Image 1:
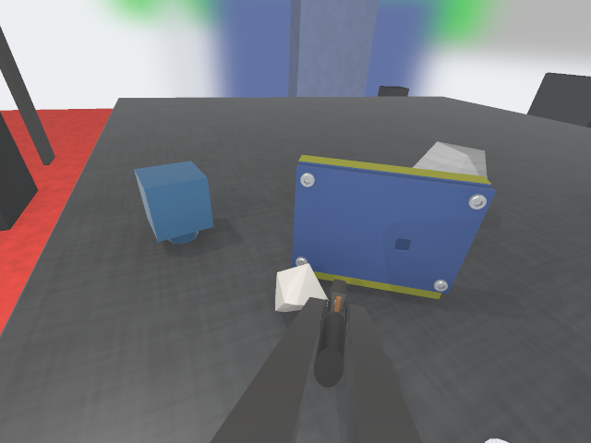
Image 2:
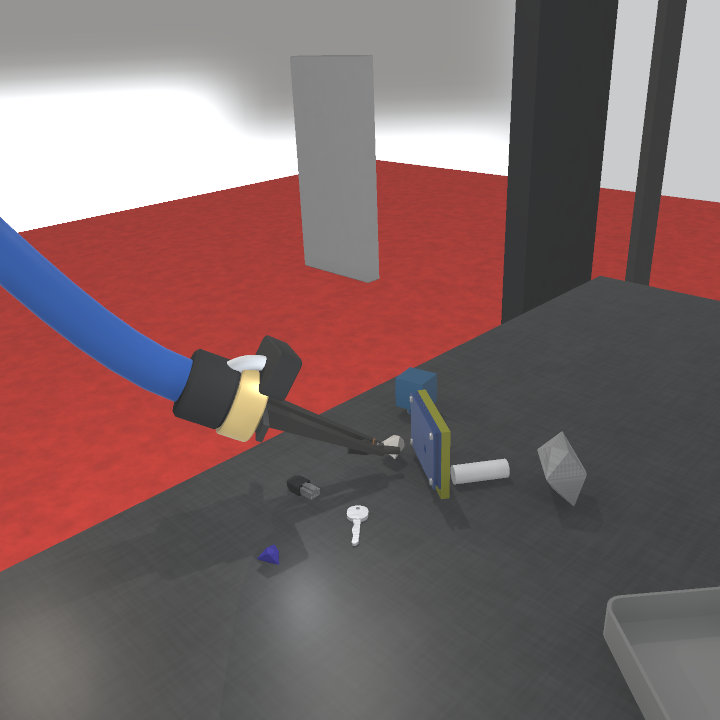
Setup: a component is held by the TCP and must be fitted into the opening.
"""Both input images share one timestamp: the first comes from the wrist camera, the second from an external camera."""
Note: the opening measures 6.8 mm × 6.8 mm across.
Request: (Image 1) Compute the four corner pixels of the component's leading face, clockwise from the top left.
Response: (333, 278), (346, 280), (344, 292), (331, 289)
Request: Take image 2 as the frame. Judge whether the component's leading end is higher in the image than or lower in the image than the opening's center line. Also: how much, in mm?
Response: higher, 1.3 mm
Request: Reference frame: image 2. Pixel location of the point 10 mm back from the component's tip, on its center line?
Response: (389, 449)
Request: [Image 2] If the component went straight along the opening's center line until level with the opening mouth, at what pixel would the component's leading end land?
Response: (417, 448)
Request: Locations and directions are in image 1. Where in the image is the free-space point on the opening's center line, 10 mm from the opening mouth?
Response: (405, 257)
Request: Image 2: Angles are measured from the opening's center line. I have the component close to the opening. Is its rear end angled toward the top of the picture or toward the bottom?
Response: Top
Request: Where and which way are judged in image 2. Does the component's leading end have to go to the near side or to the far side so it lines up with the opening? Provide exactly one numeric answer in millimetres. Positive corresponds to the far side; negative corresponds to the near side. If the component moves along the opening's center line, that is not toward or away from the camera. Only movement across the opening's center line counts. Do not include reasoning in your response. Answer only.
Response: -31.7
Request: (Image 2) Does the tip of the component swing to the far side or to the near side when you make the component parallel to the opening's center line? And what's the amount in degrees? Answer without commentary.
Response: near side, 6.4°
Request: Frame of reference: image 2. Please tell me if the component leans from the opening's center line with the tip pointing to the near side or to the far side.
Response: far side
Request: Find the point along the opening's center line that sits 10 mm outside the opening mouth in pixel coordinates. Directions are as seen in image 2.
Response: (414, 450)
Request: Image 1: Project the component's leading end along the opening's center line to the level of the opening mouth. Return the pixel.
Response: (341, 261)
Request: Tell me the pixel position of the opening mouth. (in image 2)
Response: (424, 448)
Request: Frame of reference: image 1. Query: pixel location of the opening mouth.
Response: (402, 244)
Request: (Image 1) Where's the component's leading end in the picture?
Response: (339, 285)
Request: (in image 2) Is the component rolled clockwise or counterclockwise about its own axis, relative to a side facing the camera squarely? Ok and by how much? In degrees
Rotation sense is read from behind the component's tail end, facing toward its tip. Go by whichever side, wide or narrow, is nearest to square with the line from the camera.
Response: Can't tell exactly from this view: somewhere between 43.0° clockwise and 30.0° counterclockwise. A closer look or another angle would help.
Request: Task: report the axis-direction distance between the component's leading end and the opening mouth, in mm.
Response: 18.1 mm
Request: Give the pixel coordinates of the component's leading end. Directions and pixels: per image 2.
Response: (399, 450)
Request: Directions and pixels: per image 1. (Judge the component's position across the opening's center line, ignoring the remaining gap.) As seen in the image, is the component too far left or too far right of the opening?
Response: Too far left
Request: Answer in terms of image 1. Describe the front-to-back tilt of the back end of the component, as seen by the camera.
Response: Leaning toward the camera
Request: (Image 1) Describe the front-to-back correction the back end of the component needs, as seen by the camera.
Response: Leaning away from the camera
